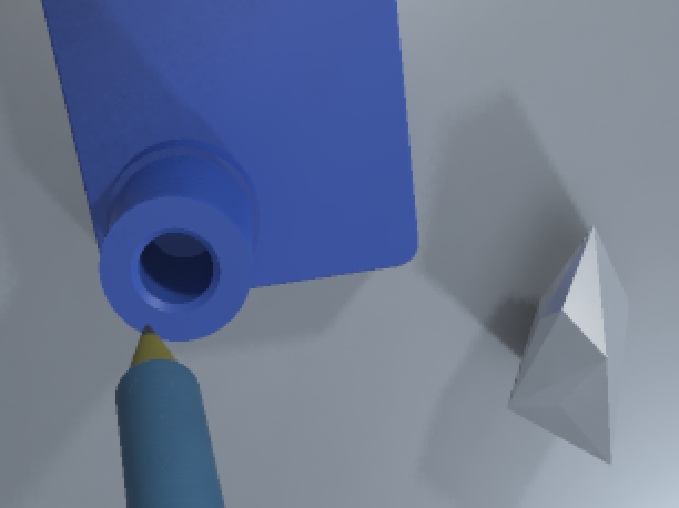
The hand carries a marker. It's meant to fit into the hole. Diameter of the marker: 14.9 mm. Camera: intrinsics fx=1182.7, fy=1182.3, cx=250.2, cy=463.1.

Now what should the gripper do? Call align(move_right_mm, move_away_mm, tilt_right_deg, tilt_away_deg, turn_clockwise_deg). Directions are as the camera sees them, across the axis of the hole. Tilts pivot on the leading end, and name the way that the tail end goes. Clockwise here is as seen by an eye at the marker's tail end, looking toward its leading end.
align(3.6, 2.8, -10, -6, 0)
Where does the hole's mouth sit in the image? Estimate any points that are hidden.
(175, 271)
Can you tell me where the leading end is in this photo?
(147, 328)
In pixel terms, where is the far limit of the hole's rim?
(169, 305)
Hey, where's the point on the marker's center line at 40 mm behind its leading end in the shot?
(167, 453)
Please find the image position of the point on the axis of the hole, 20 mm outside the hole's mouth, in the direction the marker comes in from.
(170, 305)
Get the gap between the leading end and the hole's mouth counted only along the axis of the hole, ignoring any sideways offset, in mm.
40.4 mm
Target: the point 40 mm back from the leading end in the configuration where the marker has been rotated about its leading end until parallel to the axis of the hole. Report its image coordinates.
(128, 425)
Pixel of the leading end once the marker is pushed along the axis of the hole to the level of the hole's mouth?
(161, 256)
